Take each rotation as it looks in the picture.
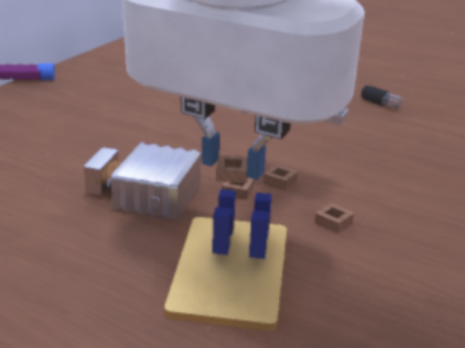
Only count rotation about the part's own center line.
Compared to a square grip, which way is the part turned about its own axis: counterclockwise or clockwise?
counterclockwise
